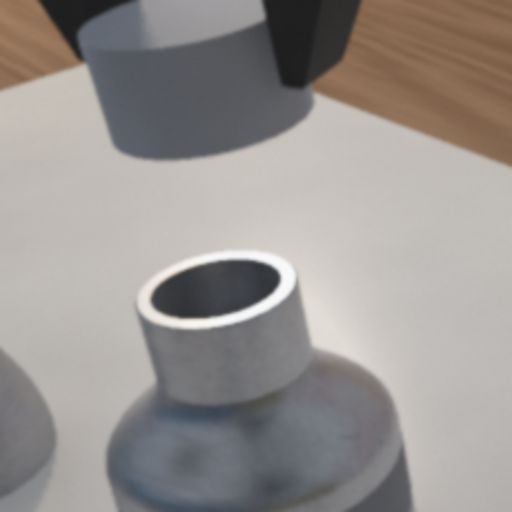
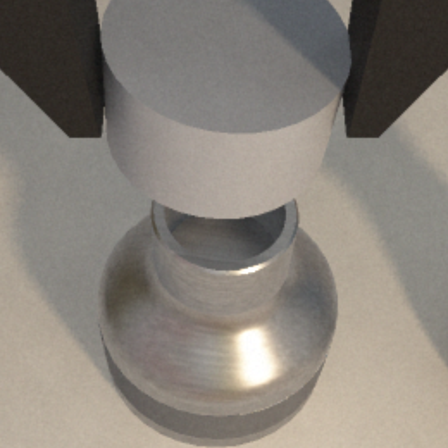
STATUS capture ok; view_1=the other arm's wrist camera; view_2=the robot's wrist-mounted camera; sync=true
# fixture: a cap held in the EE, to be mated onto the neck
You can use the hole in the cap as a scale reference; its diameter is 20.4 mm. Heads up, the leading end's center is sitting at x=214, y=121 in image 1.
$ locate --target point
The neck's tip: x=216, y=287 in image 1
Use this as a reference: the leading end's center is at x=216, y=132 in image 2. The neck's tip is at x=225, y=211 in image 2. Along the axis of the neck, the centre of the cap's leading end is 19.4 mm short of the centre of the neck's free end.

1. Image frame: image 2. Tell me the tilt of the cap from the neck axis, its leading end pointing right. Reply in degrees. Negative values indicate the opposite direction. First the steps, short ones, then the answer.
Leading end at x=216, y=132
10 mm back along its center line: x=225, y=57
If it were straight, that would be at x=220, y=57
The difference has a component of 5.1 px right
At about 10.41 px/mm, that's 5.1 / 10.41 = 0.5 mm
Its rear end leans asin(0.5 / 10) = 3° that way, so its leading end points left
So: -3
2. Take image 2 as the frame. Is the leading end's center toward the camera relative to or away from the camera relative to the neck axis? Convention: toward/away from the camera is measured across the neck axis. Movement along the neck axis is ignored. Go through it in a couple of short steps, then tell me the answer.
Image 2: leading end at x=216, y=132, neck at x=225, y=211
Image 1: leading end at x=214, y=121, neck at x=216, y=287
Let g be the gap along the axis, d the offset away from image 2's camera, and s the offset to the right in image 2
s ≈ -1.7 mm
In image 2 it looks 8.2 mm out along the axis: 0.62 g + 0.79 d + 0.01 s = 8.2
In image 1 it looks 18.5 mm out along the axis: 0.9 g - 0.33 d + 0.29 s = 18.5
Solving: g = 19.3 mm, d = -4.8 mm
So: Toward
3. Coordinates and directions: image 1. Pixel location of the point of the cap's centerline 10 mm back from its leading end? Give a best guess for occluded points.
x=190, y=35
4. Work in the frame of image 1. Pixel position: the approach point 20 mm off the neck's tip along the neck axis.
x=177, y=130
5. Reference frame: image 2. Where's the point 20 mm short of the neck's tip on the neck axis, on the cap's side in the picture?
x=234, y=96
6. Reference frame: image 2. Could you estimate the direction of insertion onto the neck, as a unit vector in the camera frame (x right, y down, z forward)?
[-0.05, 0.45, 0.89]
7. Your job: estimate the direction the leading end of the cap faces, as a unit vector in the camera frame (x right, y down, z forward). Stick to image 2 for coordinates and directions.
[-0.10, 0.45, 0.89]
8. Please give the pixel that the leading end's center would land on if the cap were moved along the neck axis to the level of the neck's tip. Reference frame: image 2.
x=210, y=239
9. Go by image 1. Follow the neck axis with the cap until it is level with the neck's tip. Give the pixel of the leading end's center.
x=249, y=272
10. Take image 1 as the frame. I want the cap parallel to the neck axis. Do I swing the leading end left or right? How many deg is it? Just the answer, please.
2° left
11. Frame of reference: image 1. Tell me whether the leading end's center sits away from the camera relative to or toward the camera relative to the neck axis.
Away
